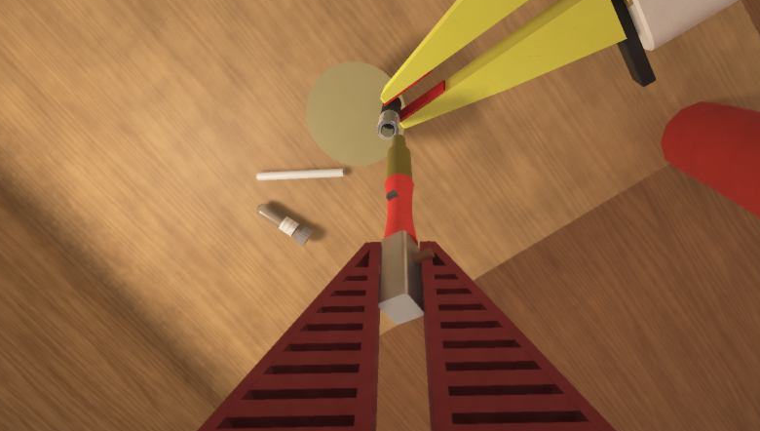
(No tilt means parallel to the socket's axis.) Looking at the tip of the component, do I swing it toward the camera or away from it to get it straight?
Away
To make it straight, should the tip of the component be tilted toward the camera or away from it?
The tip should be tilted 4° away from the camera.
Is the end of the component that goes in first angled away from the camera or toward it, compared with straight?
toward
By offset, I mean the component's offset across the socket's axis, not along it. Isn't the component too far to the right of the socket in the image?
Yes
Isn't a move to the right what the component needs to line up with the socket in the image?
No
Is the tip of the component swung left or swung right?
It's swung left.
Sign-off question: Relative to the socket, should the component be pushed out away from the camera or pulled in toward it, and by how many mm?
In toward the camera, 3.8 mm
